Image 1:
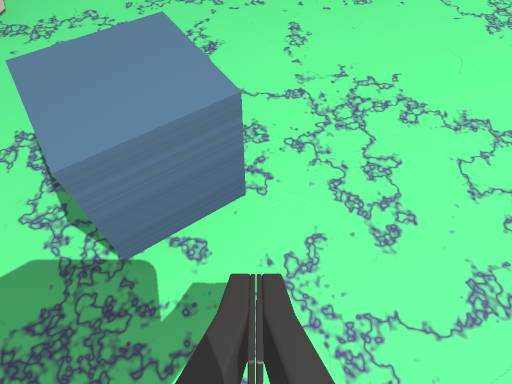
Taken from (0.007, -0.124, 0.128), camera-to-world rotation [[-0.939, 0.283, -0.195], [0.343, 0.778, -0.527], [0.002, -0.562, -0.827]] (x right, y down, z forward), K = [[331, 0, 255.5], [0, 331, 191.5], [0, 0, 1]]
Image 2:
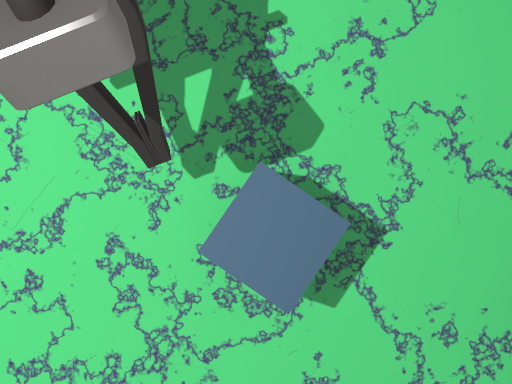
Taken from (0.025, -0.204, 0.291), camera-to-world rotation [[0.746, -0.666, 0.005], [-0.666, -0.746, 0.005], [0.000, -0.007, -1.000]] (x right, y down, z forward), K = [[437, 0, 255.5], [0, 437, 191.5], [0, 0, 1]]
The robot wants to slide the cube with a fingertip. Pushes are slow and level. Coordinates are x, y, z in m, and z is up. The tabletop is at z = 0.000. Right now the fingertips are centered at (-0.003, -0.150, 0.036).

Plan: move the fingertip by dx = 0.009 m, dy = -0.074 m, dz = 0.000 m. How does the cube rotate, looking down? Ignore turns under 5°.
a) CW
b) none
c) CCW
c
